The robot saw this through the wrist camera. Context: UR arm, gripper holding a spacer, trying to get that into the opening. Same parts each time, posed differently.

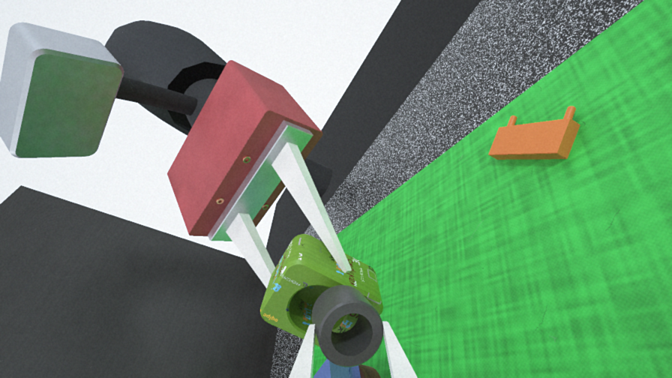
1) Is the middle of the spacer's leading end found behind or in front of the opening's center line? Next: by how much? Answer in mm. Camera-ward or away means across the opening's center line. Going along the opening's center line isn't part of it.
In front, 2.4 mm
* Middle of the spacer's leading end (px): [340, 314]

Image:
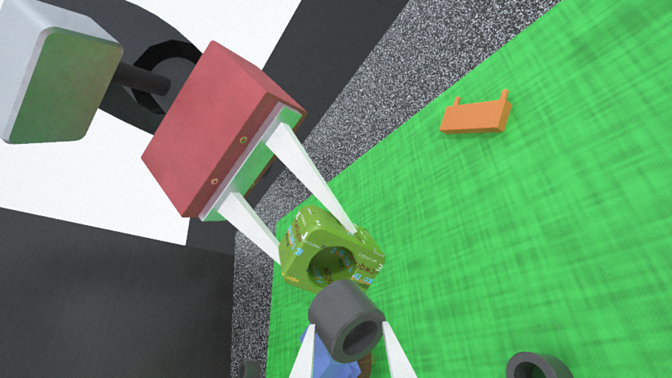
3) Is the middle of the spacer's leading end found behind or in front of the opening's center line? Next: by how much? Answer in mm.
In front, 6.4 mm
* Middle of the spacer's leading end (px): [334, 304]

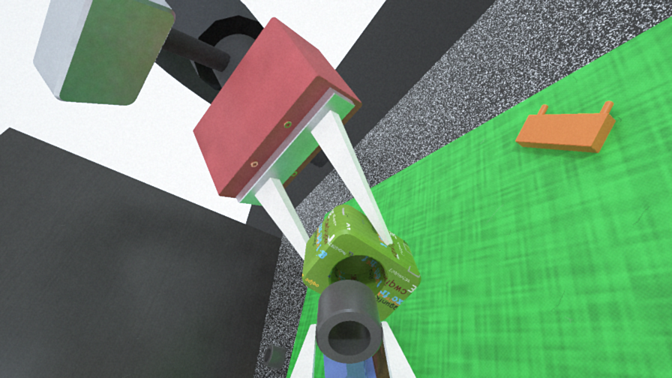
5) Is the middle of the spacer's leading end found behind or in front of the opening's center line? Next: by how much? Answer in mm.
Behind, 3.5 mm
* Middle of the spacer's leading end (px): [347, 305]

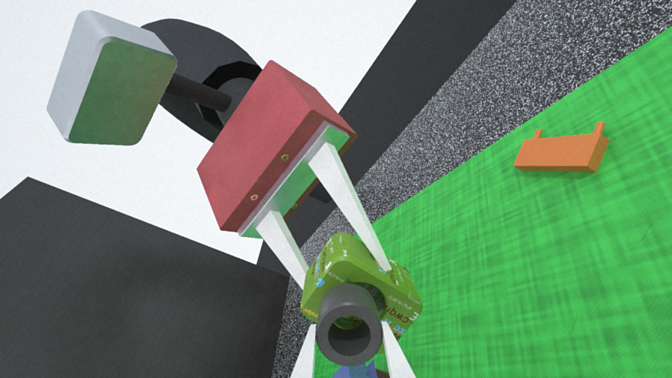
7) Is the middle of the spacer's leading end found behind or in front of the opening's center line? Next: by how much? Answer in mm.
In front, 3.0 mm
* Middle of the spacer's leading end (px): [347, 311]

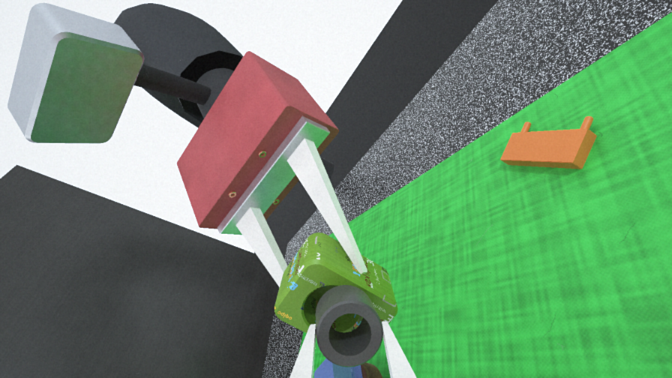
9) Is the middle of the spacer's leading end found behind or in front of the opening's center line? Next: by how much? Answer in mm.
In front, 1.9 mm
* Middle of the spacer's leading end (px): [344, 314]

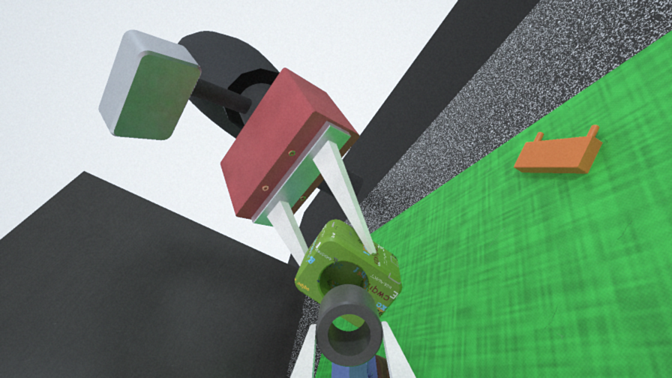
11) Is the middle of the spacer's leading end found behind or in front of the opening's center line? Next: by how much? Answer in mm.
In front, 3.3 mm
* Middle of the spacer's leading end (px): [348, 313]

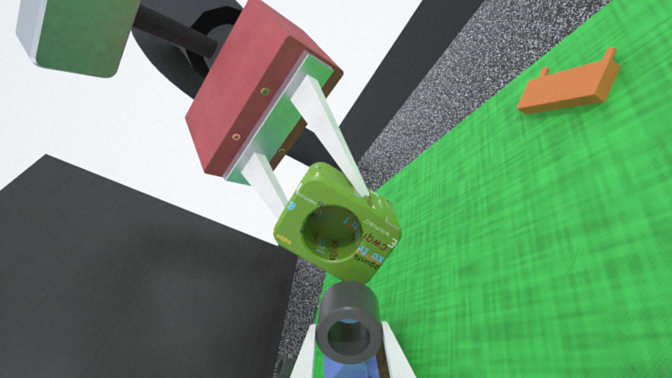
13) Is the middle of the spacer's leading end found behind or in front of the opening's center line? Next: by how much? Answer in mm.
Behind, 31.8 mm
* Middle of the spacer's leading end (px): [349, 307]

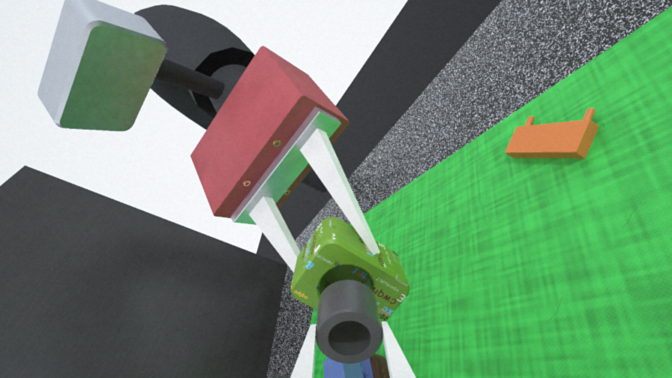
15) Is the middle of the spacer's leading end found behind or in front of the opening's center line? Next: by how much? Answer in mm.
0.0 mm
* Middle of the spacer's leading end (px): [347, 305]
